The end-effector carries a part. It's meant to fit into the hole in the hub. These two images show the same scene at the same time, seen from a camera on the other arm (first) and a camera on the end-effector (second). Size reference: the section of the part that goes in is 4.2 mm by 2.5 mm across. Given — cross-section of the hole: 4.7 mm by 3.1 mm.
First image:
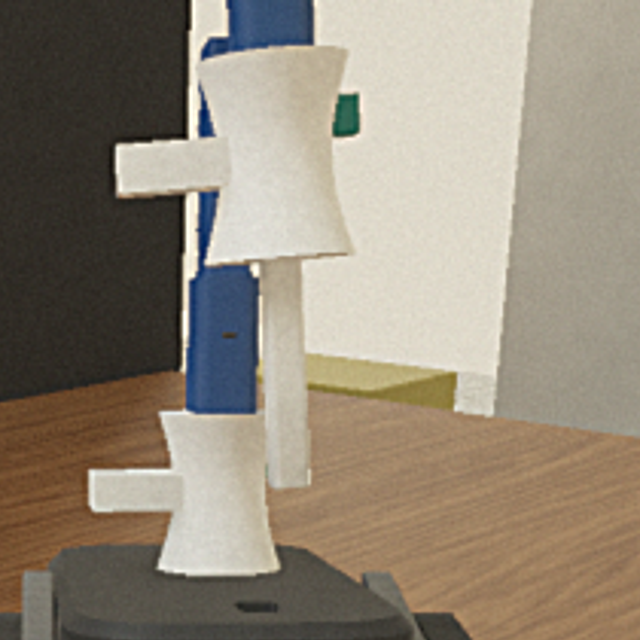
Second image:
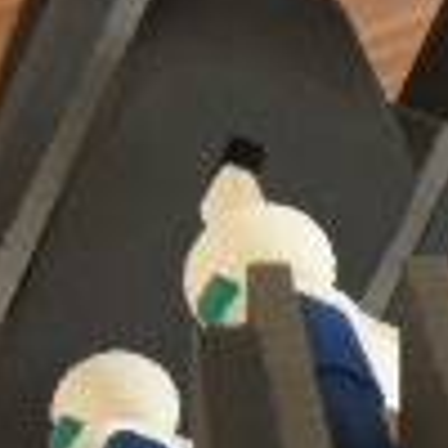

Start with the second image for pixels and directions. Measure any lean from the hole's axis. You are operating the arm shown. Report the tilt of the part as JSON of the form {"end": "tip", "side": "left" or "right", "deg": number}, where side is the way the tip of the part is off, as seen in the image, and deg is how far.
{"end": "tip", "side": "left", "deg": 3}
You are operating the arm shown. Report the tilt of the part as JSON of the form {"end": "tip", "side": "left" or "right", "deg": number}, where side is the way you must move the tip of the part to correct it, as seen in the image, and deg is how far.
{"end": "tip", "side": "right", "deg": 3}
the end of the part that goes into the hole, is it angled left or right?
left
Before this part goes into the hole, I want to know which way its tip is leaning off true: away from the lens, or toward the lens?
Toward the lens
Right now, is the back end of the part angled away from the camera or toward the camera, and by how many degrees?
Away from the camera, 2 degrees
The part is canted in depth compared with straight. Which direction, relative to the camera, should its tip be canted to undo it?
Away from the camera
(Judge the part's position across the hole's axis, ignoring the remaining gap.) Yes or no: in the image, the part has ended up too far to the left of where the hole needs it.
Yes
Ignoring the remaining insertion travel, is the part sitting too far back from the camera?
No.
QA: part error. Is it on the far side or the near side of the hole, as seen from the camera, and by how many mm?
Near side, 1.5 mm
